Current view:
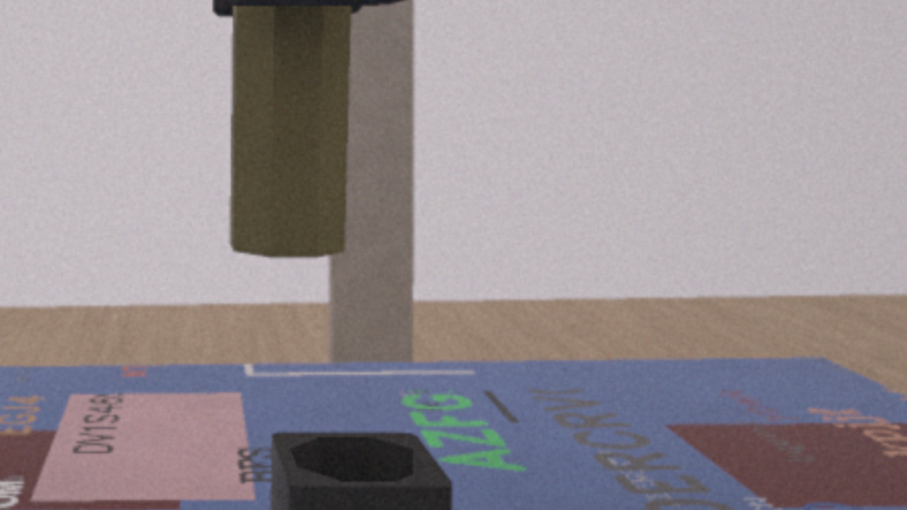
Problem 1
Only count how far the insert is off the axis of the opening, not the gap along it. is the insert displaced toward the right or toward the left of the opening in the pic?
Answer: toward the left

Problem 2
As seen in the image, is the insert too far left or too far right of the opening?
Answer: Too far left

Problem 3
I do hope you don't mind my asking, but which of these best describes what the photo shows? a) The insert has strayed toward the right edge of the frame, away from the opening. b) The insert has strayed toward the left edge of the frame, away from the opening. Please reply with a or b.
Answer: b

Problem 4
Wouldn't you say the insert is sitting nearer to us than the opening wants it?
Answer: No
